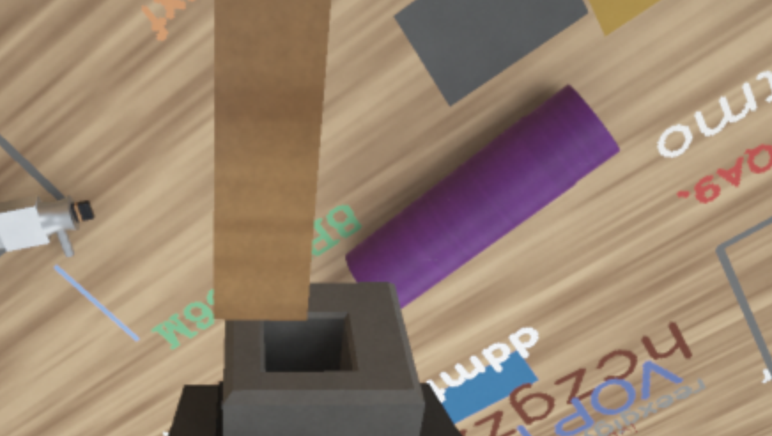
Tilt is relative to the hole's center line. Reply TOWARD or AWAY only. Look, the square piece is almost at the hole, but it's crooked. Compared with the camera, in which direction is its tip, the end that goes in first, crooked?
TOWARD
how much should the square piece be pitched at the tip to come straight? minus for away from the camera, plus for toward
-7°
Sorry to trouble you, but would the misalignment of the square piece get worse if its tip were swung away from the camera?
No
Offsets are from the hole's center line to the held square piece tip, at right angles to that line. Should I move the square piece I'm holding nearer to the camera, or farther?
I should move it farther.
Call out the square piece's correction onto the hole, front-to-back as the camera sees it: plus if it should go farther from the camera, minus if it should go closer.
+3.6 mm
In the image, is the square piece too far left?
Yes
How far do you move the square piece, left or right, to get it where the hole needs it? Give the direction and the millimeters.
5.9 mm right
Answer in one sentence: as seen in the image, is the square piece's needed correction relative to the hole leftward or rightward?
Its needed correction is rightward.
